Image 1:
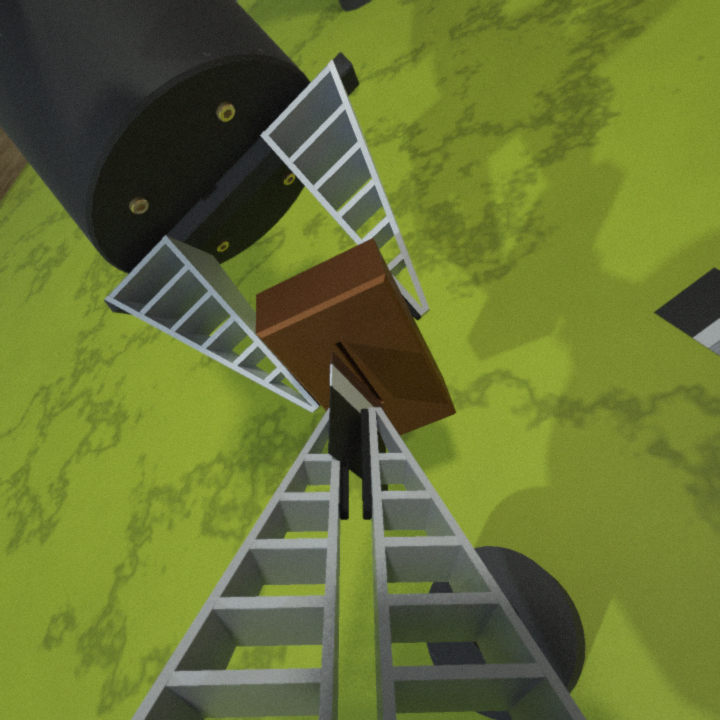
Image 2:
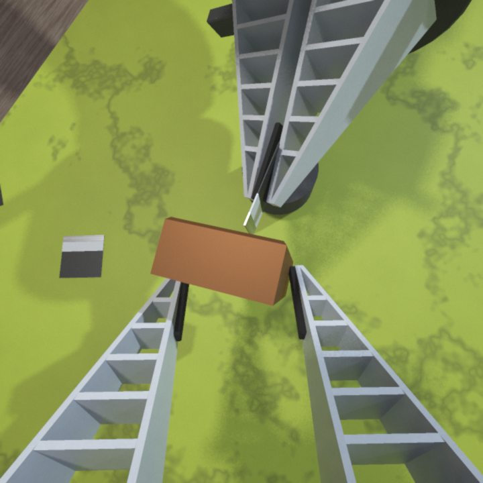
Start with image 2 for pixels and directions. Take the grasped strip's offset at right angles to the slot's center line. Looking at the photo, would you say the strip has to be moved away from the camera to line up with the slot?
Yes

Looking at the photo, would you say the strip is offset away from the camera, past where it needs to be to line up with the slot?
No

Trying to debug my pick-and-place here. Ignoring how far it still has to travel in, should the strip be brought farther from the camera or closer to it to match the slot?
Farther

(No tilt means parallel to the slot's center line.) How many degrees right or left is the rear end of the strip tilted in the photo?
9° right.
